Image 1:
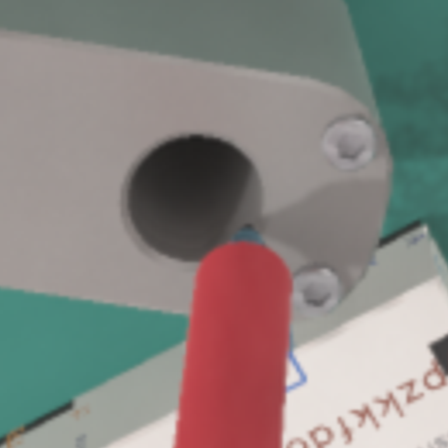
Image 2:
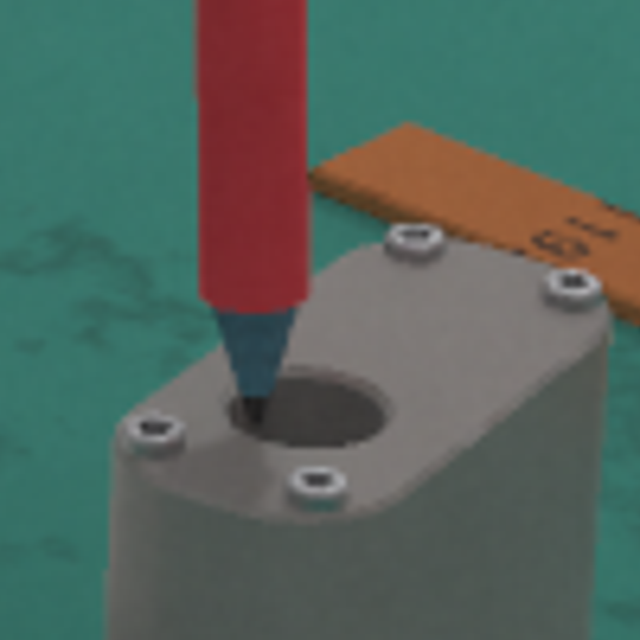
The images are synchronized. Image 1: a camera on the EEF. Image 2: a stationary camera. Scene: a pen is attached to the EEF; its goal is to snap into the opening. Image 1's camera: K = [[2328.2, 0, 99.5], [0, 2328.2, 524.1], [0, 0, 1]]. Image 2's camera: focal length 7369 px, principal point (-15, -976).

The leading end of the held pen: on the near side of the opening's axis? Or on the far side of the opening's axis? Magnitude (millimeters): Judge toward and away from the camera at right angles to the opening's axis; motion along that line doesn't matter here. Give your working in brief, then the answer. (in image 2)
Image 2: leading end at (256, 424), opening at (306, 406)
Image 1: leading end at (249, 227), opening at (195, 202)
Let g be the gap along the axis, d the offset away from image 2's camera, and s the offset to the right in image 2
s ≈ -4.3 mm
In image 2 it looks -1.8 mm out along the axis: 0.89 g + 0.46 d = -1.8
In image 1 it looks 5.1 mm across the axis (right is positive): -0.97 d - 0.23 s = 5.1
Solving: g = 0.2 mm, d = -4.2 mm
Answer: 4.2 mm to the near side

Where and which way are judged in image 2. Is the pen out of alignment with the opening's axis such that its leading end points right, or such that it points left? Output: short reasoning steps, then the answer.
Leading end at (256, 424)
30 mm back along its center line: (252, 91)
If it were straight, that would be at (272, 108)
The difference has a component of 21.1 px left
At about 11.66 px/mm, that's 21.1 / 11.66 = 1.8 mm
Its tail end leans asin(1.8 / 30) = 3° that way, so its leading end points right
Answer: Right

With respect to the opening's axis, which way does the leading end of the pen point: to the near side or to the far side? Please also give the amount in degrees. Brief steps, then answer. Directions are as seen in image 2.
Leading end at (256, 424)
30 mm back along its center line: (252, 91)
If it were straight, that would be at (272, 108)
The difference has a component of 18.7 px to the far side
At about 4.97 px/mm, that's 18.7 / 4.97 = 3.8 mm
Its tail end leans asin(3.8 / 30) = 7° that way, so its leading end points to the near side
Answer: 7° to the near side
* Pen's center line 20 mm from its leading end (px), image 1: (239, 328)
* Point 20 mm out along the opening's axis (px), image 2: (317, 198)
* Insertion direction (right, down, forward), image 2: [-0.03, 0.96, 0.29]
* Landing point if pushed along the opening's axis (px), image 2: (256, 426)
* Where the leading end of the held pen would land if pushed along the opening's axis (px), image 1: (249, 226)
